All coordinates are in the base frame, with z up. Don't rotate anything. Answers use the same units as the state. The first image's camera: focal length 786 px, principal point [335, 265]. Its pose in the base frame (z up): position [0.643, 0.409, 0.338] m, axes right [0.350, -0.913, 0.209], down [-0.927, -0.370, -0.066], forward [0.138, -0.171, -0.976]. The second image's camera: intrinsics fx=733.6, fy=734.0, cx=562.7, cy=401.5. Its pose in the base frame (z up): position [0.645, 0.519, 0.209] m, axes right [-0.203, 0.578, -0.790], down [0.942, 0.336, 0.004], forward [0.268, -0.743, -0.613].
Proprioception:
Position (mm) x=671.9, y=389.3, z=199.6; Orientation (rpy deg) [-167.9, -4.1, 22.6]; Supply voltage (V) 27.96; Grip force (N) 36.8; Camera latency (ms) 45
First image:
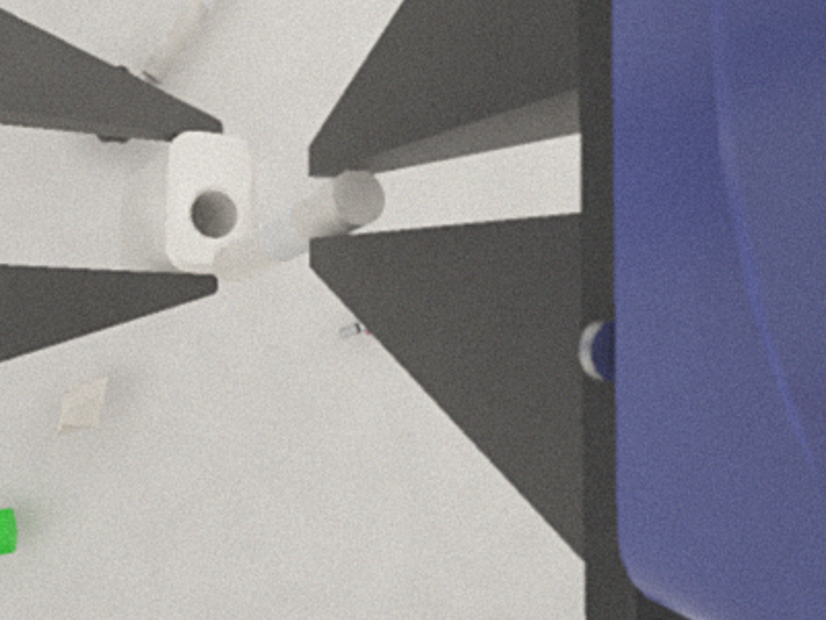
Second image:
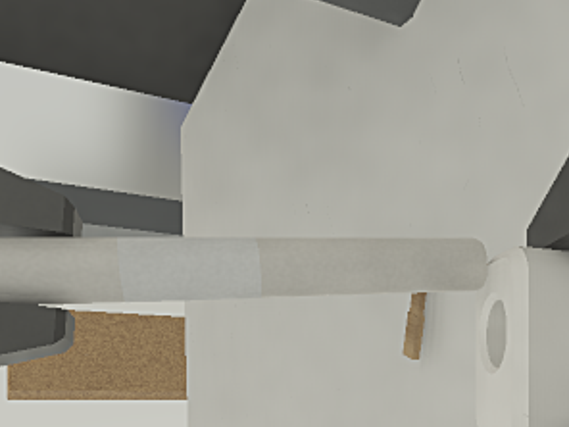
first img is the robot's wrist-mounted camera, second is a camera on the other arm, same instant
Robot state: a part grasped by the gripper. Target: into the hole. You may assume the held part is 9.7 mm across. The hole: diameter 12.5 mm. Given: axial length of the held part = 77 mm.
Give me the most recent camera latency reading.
45 ms

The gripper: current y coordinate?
389.3

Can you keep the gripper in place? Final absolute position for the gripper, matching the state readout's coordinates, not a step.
x=671.9, y=389.3, z=199.6
